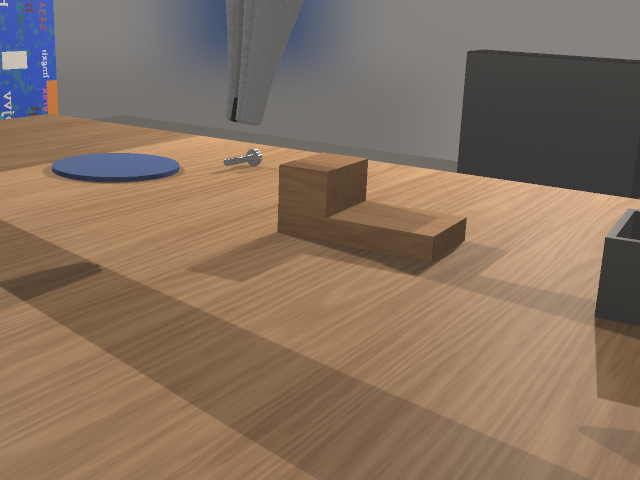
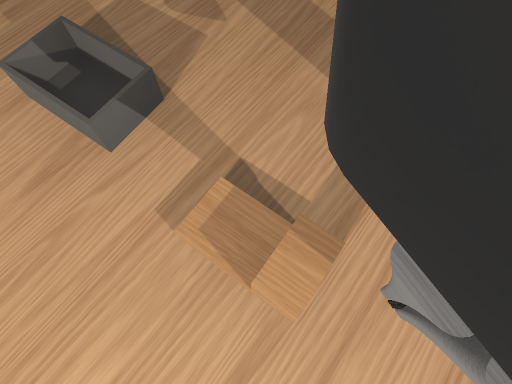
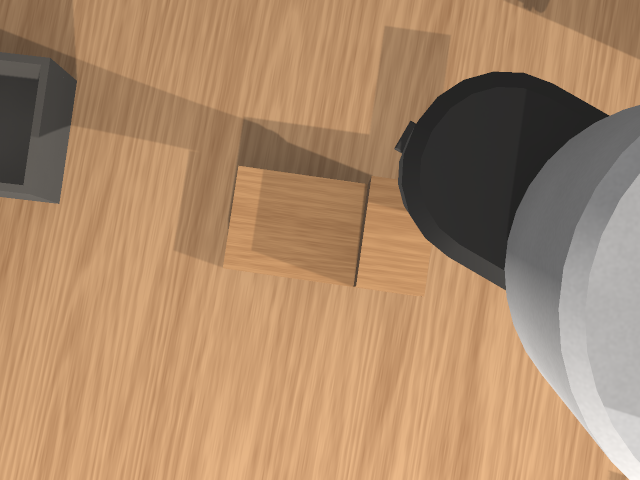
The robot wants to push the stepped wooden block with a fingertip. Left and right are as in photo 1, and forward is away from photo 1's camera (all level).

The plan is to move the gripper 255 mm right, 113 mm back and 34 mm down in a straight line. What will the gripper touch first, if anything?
The tray
